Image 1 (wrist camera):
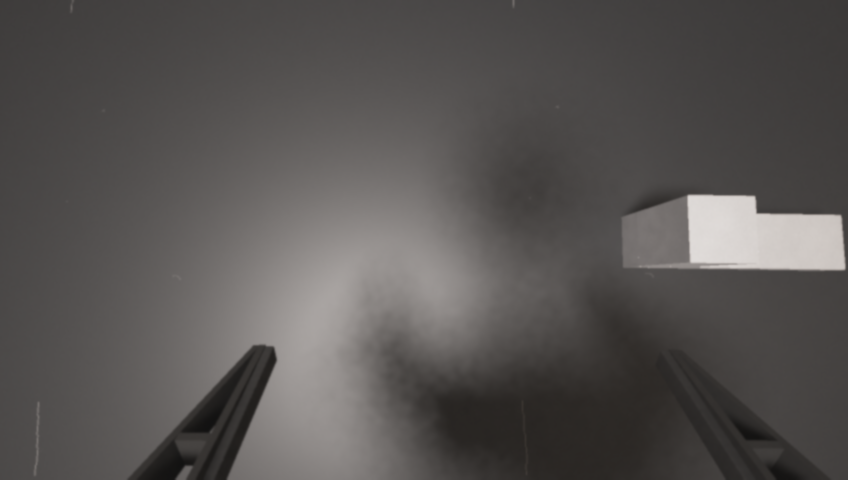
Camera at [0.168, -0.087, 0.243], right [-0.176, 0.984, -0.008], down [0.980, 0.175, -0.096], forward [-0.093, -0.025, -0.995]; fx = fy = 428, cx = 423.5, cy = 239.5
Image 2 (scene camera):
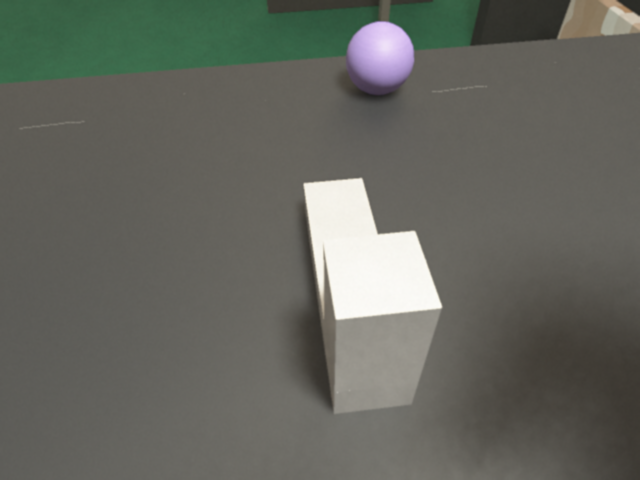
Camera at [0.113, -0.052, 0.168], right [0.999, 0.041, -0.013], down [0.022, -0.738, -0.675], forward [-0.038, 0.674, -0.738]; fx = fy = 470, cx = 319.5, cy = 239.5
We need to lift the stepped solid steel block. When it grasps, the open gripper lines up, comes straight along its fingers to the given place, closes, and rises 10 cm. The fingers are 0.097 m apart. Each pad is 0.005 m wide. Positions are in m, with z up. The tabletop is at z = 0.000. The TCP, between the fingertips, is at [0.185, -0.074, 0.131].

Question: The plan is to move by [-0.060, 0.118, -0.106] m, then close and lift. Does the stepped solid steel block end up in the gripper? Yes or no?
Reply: Yes

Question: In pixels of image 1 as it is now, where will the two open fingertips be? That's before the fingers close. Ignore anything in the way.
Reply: [599, 242] and [791, 244]

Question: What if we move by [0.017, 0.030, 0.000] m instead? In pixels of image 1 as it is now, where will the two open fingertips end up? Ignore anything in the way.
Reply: [377, 443] and [767, 448]

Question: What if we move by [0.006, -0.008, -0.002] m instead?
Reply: [246, 366] and [620, 371]

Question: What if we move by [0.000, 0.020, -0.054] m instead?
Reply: [377, 338] and [632, 341]

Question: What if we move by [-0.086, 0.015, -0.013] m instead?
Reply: [398, 68] and [720, 70]

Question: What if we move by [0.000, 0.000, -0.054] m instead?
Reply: [325, 329] and [581, 332]

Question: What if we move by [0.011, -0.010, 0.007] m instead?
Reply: [214, 396] and [624, 401]
